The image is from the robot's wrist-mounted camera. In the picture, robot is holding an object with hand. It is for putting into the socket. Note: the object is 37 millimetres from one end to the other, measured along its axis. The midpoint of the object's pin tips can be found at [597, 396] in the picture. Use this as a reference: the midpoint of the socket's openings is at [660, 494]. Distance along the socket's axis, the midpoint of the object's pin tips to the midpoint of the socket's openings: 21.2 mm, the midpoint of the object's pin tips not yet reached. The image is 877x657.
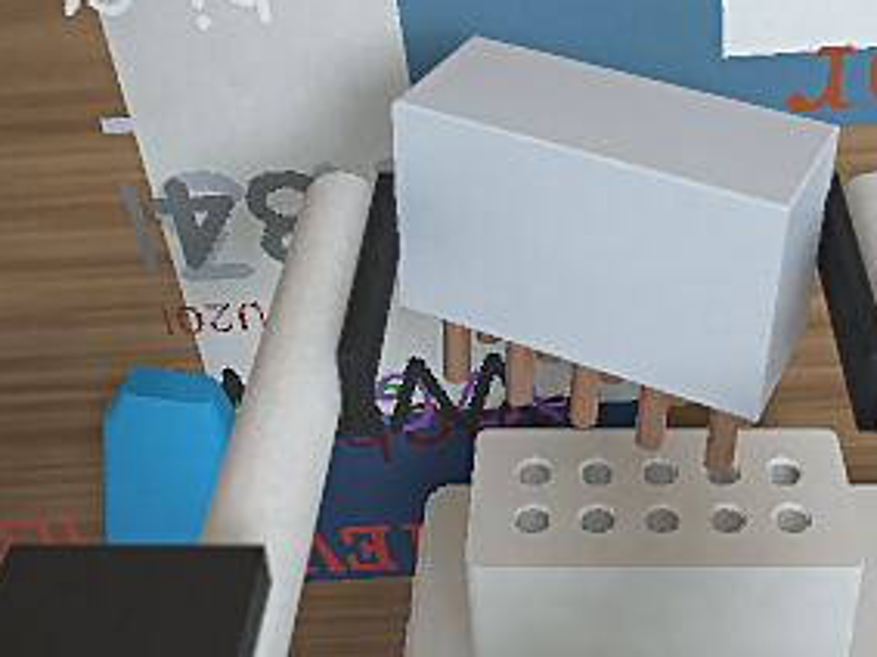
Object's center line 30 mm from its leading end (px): [612, 174]
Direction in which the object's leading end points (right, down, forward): [-0.04, 0.83, 0.55]
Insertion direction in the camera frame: [0.00, 0.83, 0.55]
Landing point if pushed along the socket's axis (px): [596, 526]
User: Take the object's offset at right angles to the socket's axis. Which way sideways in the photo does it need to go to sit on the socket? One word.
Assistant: right
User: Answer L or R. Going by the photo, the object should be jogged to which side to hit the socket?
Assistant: R
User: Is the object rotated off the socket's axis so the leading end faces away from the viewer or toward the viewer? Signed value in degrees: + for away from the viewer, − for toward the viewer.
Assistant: 0
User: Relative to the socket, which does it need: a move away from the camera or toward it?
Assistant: away
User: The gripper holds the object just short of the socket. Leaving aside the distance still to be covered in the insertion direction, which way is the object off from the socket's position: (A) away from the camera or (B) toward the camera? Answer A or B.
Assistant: B
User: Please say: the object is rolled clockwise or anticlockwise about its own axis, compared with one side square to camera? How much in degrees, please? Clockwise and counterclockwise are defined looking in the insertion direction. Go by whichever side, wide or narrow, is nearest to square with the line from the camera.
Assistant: Clockwise, 21°
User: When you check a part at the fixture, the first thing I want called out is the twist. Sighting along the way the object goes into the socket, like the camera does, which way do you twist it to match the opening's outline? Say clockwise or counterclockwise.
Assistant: counterclockwise
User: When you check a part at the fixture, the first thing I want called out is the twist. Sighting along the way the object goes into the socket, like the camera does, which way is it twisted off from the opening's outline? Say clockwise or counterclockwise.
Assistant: clockwise
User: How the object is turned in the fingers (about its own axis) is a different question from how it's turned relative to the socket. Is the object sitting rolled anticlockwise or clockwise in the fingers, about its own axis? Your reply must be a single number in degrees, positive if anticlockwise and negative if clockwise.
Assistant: -24
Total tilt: 2°
